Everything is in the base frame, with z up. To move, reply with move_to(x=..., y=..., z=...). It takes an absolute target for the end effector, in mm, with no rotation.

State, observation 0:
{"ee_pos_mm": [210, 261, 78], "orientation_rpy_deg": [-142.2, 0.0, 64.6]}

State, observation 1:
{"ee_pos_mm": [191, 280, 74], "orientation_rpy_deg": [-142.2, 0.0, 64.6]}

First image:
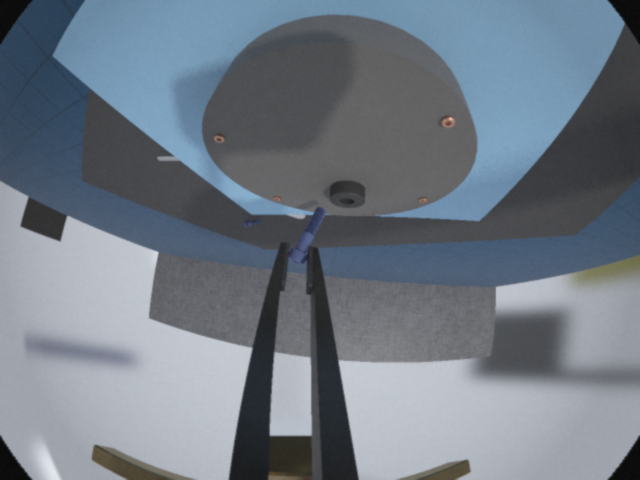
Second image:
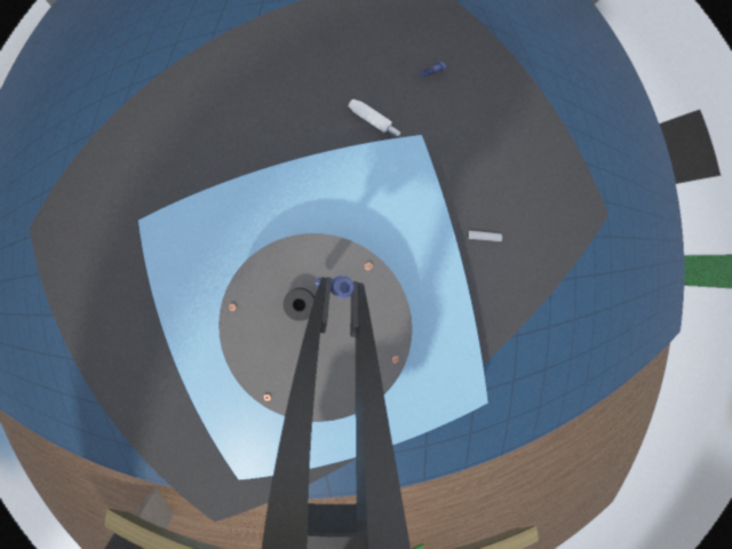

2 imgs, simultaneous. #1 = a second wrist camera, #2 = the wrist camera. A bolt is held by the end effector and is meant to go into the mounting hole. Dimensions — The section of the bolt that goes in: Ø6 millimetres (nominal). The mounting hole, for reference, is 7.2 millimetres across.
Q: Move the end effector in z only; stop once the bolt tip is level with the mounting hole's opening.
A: move_to(x=191, y=280, z=73)
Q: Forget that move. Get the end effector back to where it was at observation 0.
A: move_to(x=210, y=261, z=78)
